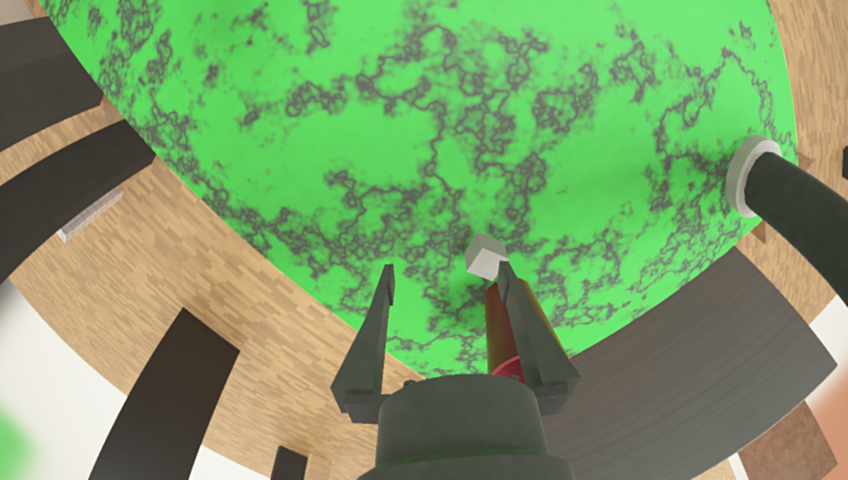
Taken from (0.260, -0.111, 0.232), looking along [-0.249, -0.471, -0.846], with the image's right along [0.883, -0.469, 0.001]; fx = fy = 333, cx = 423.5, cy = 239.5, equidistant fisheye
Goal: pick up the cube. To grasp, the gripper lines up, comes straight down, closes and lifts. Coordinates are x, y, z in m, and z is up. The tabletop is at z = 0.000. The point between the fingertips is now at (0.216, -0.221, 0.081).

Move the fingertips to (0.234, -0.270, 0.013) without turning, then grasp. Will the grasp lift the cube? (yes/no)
yes
